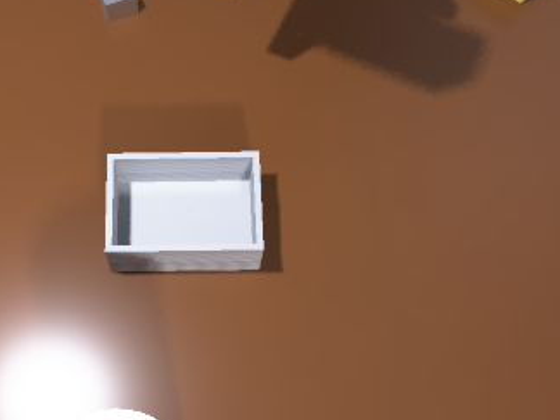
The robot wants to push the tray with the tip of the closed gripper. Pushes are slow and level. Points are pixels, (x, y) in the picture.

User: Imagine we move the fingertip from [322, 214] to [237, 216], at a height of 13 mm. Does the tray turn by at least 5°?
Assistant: No.
